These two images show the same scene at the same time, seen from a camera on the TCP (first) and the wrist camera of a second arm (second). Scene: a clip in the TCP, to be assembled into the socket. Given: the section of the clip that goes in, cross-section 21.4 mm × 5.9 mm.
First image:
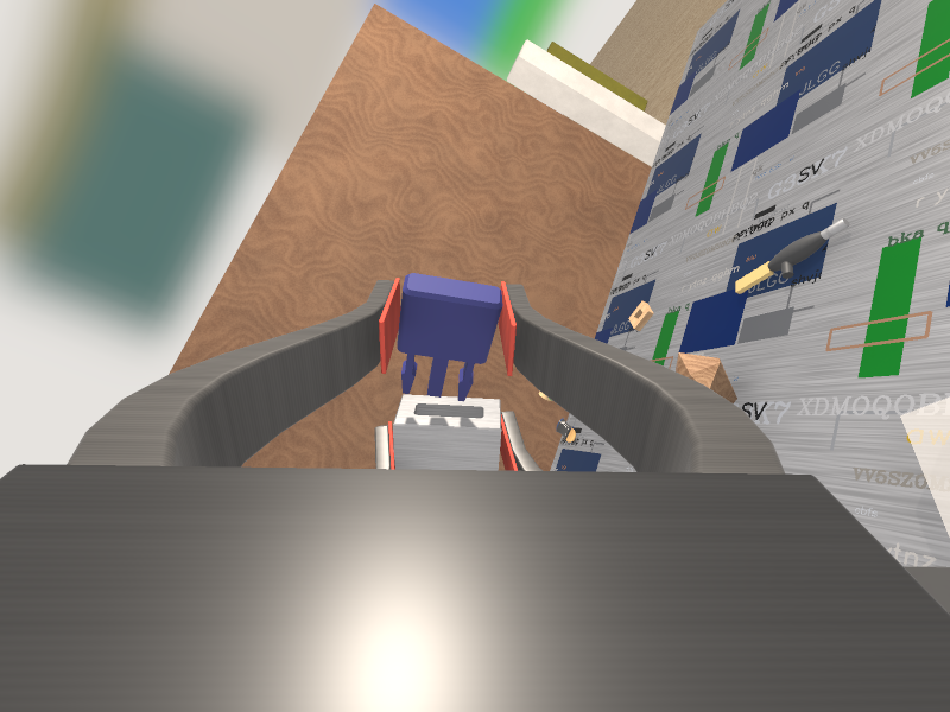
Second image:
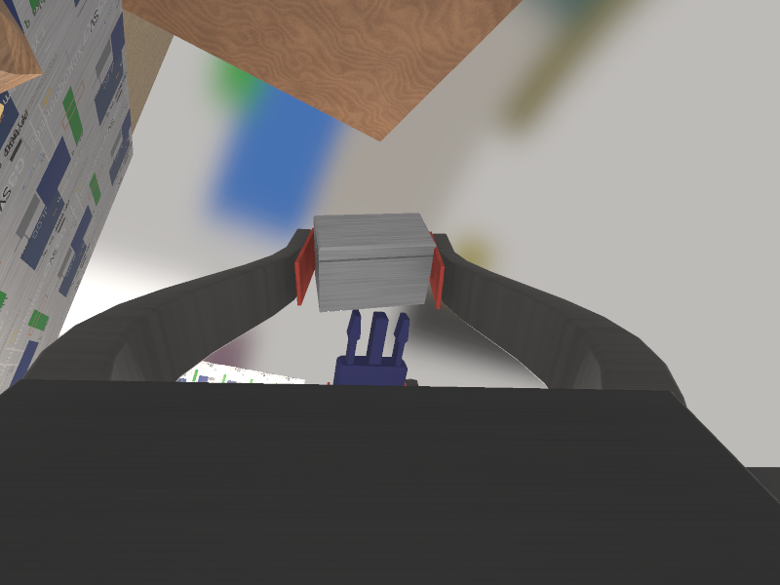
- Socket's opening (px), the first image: (449, 410)
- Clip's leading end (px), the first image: (434, 390)
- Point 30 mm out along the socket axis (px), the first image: (451, 325)
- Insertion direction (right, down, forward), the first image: [-0.04, 0.90, 0.43]
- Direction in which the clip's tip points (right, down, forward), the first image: [-0.18, 0.69, 0.70]
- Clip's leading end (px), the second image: (381, 314)
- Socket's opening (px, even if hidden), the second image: (368, 290)
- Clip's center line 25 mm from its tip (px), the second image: (370, 376)
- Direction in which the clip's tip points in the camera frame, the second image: [0.17, -0.93, -0.32]
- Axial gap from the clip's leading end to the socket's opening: 9.1 mm
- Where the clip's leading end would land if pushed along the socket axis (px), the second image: (383, 294)
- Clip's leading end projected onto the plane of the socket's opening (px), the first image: (434, 414)

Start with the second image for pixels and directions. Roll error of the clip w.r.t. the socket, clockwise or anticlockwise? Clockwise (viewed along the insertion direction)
Anticlockwise

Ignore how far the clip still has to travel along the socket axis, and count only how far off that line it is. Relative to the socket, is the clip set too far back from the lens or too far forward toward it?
Too far forward toward the lens, 1.5 mm.

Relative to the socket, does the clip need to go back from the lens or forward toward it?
Back from the lens, 1.5 mm.

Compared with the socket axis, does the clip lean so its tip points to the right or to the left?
Right

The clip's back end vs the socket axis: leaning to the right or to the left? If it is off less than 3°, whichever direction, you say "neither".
Left

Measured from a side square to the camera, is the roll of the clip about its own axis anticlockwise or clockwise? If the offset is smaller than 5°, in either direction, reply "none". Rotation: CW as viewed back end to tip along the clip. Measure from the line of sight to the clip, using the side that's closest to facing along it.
Clockwise

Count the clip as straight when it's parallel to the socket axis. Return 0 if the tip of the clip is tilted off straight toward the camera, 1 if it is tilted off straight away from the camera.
1

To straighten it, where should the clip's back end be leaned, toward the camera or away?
It should be leaned away from the camera.

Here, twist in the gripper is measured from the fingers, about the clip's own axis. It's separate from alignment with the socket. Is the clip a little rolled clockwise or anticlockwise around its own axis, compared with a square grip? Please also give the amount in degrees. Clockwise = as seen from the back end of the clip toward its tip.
Clockwise, 2.1°

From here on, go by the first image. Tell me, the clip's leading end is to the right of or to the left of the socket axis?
Left

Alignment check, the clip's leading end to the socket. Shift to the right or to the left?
Right

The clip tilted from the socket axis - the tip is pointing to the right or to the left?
Left

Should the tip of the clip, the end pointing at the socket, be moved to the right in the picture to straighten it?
Yes
